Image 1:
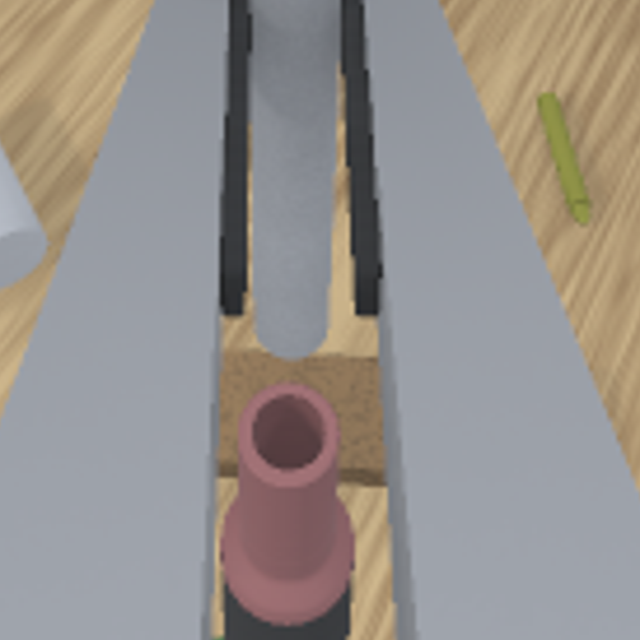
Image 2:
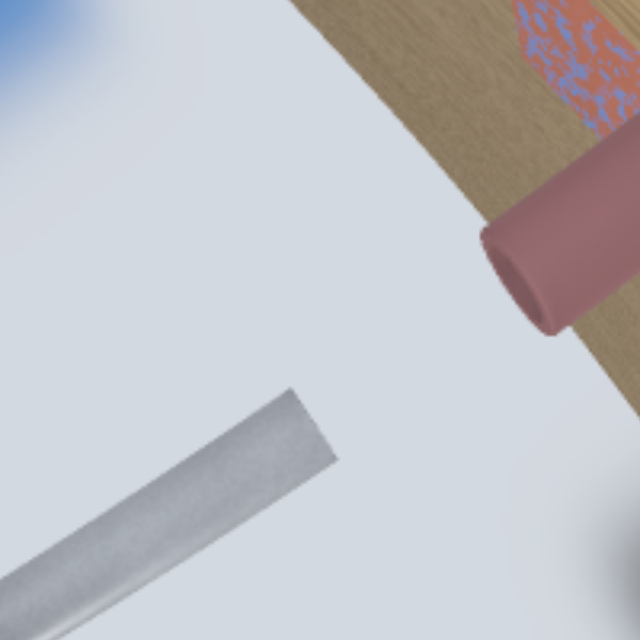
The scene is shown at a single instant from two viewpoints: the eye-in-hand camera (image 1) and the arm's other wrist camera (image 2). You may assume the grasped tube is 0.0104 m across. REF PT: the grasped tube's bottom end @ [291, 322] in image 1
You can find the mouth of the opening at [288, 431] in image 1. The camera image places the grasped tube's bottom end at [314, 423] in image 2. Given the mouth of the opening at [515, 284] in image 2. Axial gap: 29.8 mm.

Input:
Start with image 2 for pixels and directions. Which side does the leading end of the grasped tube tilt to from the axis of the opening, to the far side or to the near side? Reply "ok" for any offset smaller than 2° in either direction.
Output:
ok
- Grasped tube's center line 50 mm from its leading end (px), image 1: [294, 90]
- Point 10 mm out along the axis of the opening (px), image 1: [289, 397]
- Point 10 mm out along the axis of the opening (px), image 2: [450, 331]
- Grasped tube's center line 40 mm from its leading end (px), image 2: [43, 600]
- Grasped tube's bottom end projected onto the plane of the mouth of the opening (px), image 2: [514, 282]
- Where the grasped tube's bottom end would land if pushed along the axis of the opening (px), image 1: [290, 430]
